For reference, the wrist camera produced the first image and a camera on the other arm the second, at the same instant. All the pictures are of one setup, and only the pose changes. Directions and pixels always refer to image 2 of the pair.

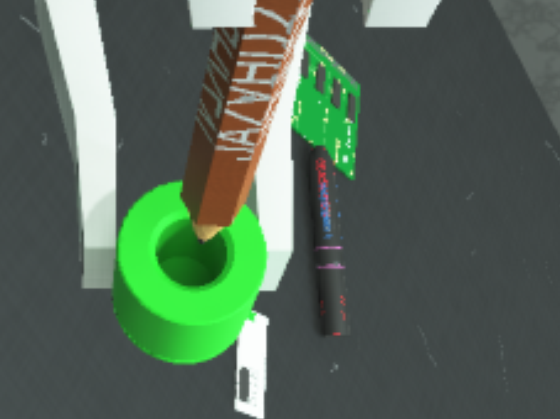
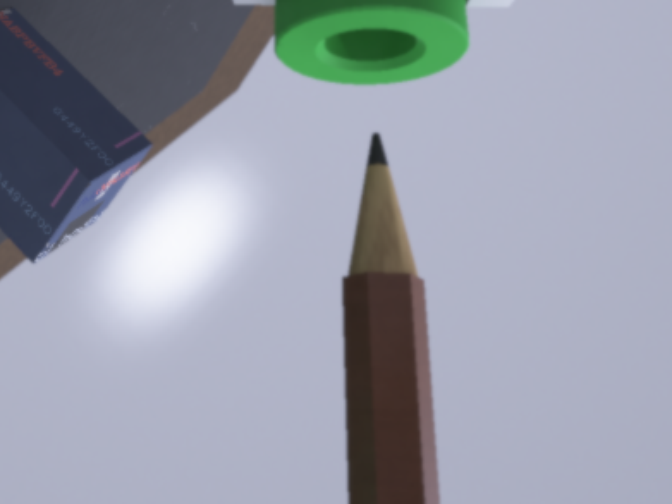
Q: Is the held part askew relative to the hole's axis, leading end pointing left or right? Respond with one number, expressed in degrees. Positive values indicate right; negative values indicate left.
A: 0
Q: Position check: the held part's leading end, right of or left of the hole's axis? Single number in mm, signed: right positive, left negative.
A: 0.2
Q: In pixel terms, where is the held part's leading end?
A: [375, 133]
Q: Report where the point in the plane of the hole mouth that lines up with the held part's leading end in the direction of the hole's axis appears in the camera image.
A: [372, 58]
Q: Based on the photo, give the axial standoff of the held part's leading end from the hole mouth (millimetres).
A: 11.0

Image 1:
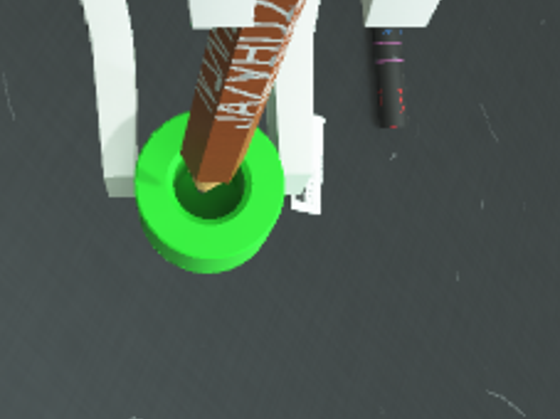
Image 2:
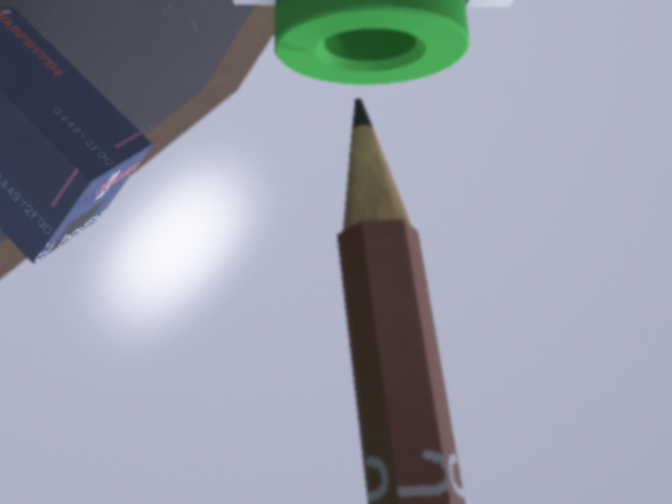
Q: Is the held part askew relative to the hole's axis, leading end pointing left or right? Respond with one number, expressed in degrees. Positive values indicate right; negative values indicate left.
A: -5
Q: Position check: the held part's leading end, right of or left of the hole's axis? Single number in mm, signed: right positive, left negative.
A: -1.9
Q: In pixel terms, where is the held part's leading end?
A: [358, 99]
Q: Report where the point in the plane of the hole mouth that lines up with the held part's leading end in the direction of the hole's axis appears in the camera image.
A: [356, 57]
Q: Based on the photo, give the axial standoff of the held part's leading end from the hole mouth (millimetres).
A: 6.2

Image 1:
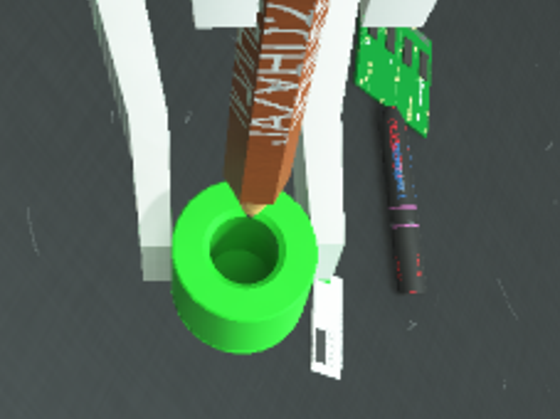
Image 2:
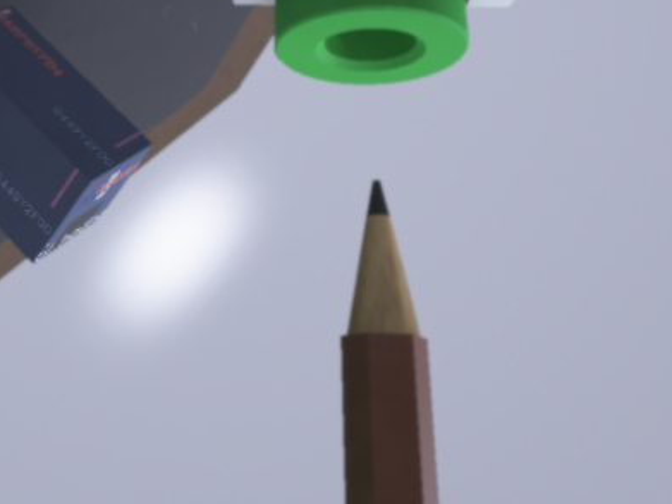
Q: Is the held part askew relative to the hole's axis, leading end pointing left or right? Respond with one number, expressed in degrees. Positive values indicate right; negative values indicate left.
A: 0
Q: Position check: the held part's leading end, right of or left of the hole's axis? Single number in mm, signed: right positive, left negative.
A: 0.0
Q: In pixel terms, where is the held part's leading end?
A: [376, 180]
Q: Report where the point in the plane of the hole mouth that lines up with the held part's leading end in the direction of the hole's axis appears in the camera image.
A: [370, 51]
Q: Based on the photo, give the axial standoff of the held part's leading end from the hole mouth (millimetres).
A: 18.1

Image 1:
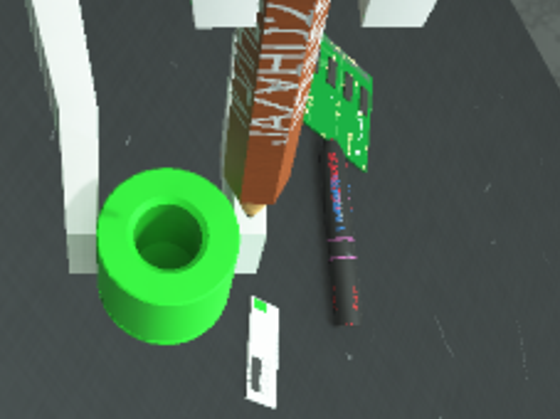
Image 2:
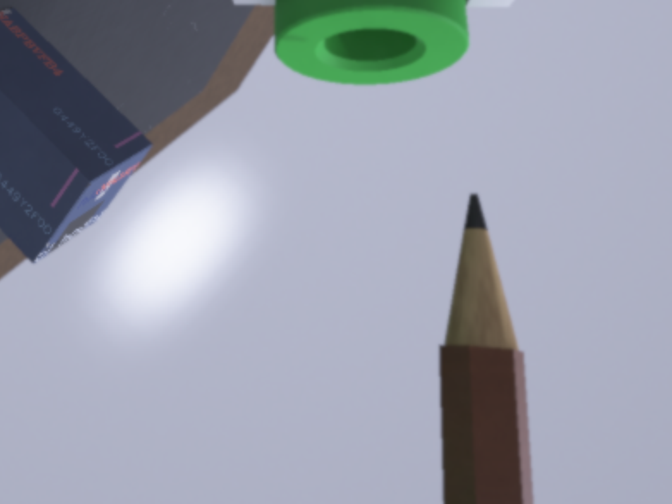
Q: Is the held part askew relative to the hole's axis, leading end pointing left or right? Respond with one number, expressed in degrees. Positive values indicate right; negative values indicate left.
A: 3
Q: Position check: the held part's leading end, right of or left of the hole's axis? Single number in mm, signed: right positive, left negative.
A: 12.2
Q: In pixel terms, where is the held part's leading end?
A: [473, 194]
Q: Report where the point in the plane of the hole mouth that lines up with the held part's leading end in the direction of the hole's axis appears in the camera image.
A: [460, 62]
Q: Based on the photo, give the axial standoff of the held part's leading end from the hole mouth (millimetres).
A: 18.6

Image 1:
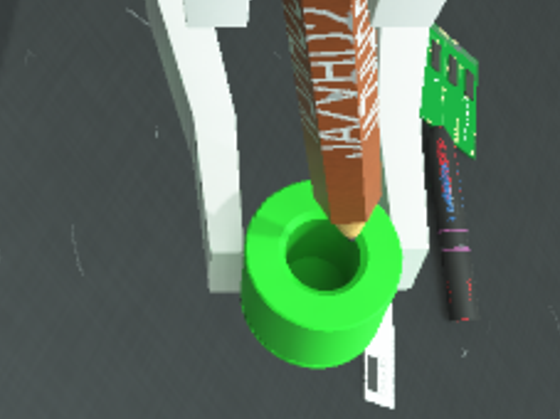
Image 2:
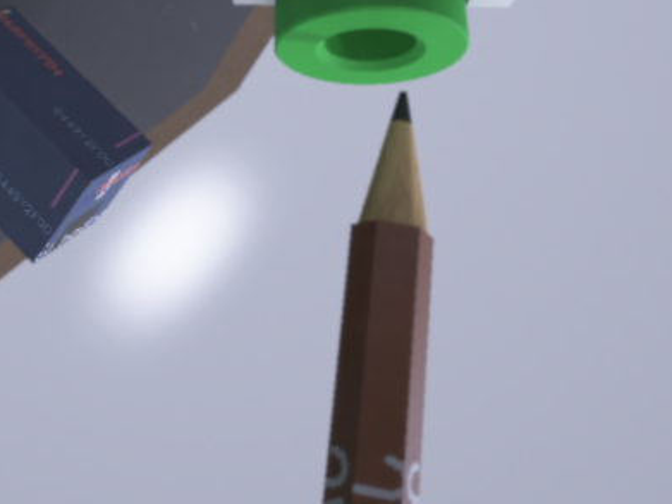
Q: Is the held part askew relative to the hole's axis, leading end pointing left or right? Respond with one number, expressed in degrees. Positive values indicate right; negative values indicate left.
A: 8
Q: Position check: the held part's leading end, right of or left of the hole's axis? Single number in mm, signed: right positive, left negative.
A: 4.1
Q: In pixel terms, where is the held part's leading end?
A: [403, 92]
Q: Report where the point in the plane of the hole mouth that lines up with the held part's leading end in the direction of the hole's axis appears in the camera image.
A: [400, 51]
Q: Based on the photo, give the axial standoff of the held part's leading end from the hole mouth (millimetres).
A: 6.0

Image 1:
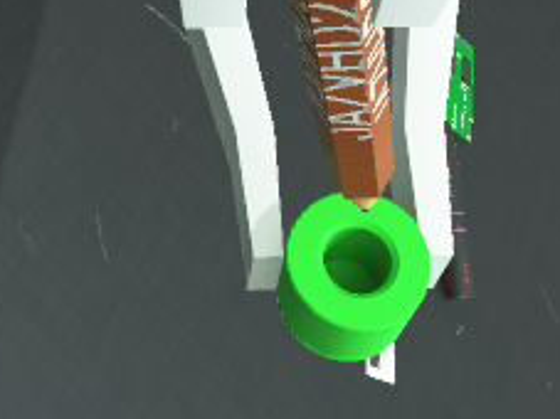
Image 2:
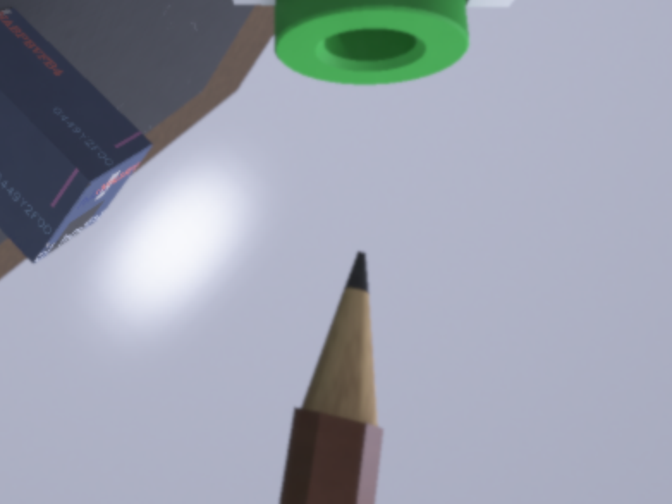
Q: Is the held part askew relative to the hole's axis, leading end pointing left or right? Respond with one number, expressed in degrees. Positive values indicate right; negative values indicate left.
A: 10
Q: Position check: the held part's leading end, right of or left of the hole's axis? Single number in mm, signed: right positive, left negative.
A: -2.2
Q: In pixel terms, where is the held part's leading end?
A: [361, 252]
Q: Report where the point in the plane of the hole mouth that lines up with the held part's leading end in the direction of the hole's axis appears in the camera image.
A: [353, 50]
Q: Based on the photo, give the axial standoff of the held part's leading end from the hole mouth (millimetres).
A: 27.1
